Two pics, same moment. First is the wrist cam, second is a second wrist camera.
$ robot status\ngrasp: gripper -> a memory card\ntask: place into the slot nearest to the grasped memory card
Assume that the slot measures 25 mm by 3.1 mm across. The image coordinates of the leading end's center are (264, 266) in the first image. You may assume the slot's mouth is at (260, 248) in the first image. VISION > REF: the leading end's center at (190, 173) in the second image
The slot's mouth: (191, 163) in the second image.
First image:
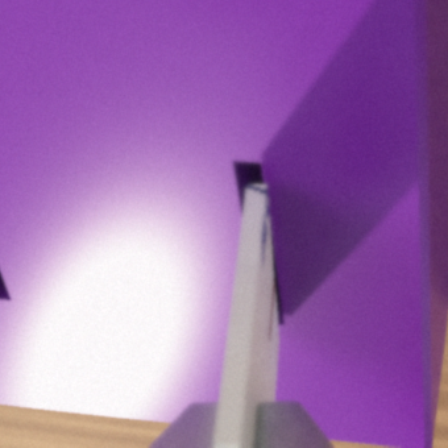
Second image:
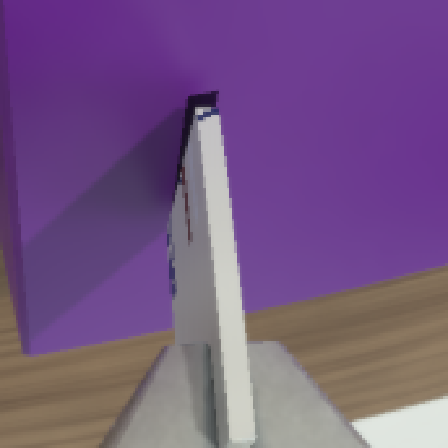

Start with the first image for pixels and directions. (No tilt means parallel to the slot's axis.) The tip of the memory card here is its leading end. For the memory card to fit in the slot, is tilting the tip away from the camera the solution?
No

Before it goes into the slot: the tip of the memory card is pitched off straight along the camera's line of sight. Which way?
Away from the lens

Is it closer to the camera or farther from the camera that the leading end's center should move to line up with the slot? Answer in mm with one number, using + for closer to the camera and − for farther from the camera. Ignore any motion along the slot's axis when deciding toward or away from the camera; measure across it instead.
1

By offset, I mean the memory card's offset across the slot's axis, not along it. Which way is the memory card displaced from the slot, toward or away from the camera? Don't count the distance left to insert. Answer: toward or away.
away

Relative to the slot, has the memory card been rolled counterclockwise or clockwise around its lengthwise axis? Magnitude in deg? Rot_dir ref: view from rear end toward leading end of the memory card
Clockwise, 2.8°

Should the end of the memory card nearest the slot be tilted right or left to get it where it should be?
right

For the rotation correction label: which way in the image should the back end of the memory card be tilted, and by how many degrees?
Left, 9.3°
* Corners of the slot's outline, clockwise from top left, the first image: (232, 160), (261, 162), (284, 325), (259, 322)
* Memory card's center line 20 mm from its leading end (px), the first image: (249, 415)
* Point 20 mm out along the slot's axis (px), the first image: (210, 392)
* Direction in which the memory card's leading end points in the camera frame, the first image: [-0.01, -0.60, 0.80]
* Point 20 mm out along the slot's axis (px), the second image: (245, 339)
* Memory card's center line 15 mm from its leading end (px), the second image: (203, 309)
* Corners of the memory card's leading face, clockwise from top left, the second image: (195, 106), (218, 106), (185, 230), (166, 230)
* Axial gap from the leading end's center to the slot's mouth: 2 mm
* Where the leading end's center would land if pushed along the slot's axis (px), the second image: (185, 159)
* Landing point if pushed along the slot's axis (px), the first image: (267, 255)
